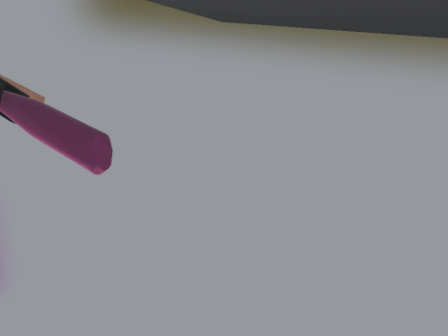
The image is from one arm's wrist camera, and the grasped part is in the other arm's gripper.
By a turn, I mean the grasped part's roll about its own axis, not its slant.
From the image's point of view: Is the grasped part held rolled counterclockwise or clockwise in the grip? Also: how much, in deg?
21° counterclockwise
